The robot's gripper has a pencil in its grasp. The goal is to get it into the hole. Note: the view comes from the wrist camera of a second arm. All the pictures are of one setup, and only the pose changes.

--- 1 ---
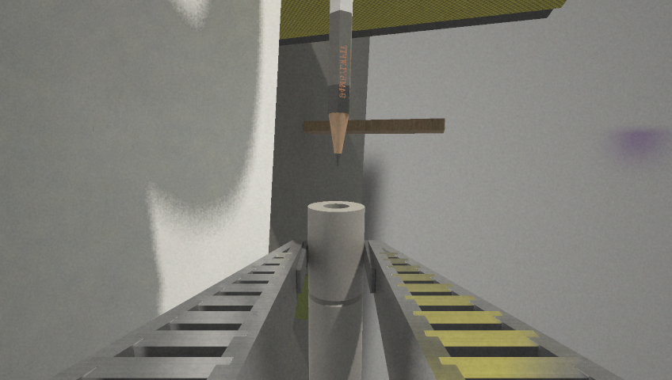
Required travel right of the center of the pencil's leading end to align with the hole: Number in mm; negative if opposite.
0
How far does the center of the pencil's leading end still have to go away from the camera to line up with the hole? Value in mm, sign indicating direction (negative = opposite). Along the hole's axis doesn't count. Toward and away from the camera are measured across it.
-4
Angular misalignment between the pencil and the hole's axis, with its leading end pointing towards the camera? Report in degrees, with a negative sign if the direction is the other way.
+2
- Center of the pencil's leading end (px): (337, 166)

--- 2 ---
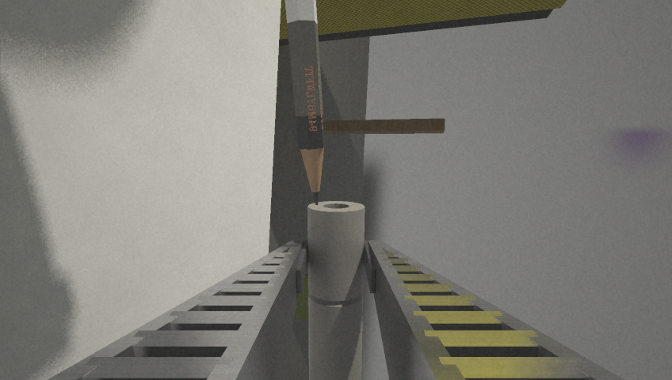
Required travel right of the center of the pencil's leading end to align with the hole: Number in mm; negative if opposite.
+6
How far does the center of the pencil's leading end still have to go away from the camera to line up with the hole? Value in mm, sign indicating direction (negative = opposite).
+7
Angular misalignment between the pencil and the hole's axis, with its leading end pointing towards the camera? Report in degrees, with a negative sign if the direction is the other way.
-9
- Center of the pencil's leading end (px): (316, 204)

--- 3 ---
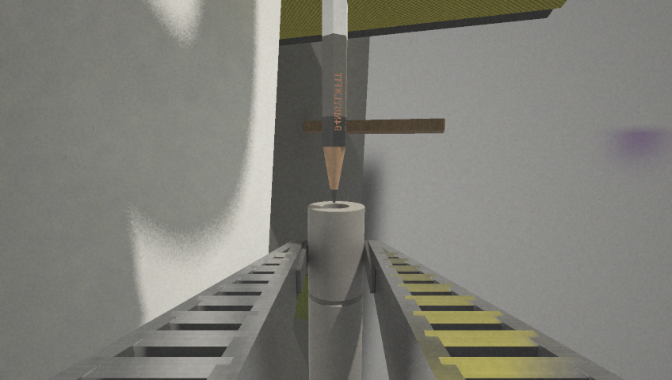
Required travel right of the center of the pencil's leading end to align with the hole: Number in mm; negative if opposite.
+1
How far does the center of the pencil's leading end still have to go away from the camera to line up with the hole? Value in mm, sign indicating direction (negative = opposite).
+4
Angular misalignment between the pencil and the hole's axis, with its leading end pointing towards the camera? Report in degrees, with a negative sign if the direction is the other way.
0
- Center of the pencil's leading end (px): (333, 202)

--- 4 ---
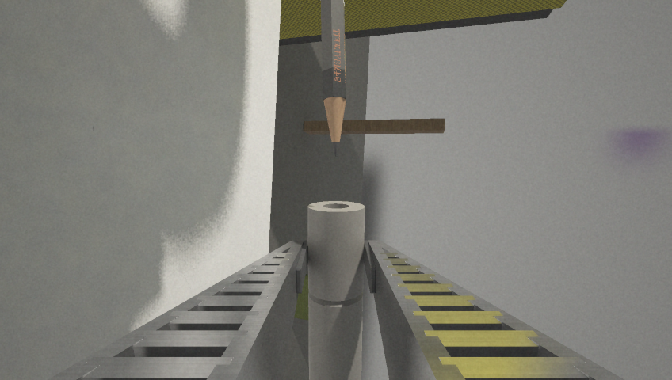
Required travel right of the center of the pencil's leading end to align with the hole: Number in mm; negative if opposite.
0
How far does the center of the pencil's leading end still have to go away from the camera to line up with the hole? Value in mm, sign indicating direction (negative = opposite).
+4
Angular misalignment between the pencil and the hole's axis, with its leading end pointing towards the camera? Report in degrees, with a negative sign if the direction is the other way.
+10
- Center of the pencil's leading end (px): (336, 156)

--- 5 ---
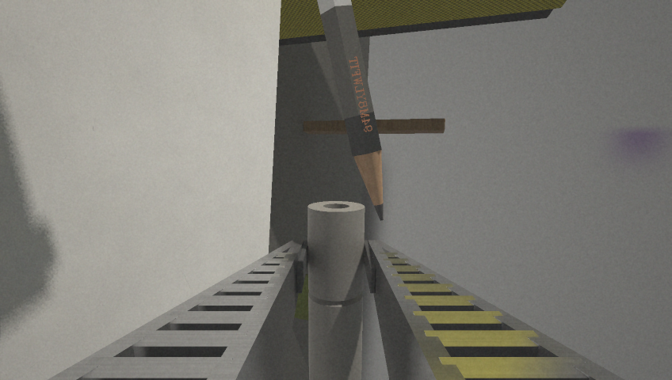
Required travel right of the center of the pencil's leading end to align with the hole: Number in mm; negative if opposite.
-12
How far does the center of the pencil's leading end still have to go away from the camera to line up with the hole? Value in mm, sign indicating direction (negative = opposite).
+20
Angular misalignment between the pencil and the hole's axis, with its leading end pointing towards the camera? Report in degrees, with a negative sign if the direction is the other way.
-4
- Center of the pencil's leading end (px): (381, 220)

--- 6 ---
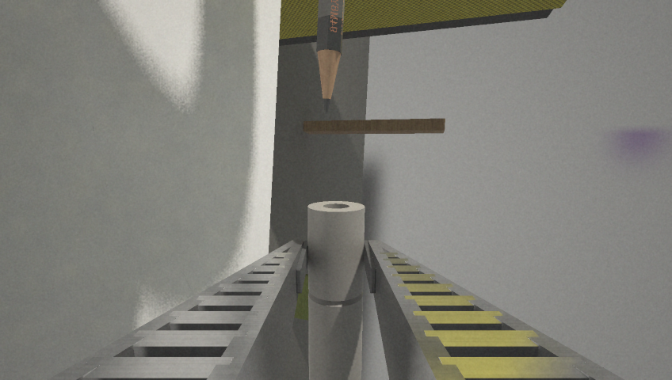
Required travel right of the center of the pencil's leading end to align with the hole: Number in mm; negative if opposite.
+3
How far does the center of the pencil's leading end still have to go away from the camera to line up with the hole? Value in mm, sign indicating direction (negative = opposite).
+3
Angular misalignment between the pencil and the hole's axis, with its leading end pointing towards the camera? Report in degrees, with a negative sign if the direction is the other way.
-2
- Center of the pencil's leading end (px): (326, 113)

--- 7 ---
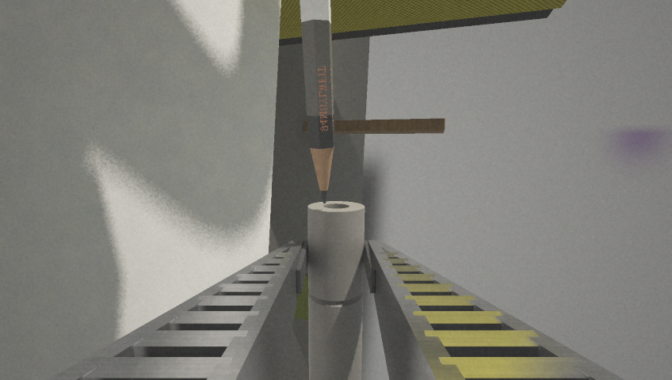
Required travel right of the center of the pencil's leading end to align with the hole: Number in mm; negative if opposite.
+3
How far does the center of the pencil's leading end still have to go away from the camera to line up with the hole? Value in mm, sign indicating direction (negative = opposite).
+6
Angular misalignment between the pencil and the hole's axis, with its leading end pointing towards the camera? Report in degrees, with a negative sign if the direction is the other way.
-11
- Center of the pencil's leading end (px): (324, 203)

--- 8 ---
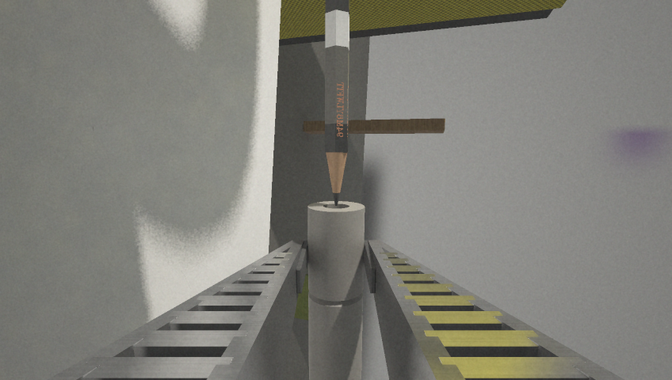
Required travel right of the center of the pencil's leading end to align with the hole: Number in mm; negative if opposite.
0
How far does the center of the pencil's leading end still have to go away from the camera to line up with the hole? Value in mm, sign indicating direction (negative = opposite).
0
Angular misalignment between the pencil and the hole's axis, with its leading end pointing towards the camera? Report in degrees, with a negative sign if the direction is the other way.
0
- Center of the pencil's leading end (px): (336, 205)
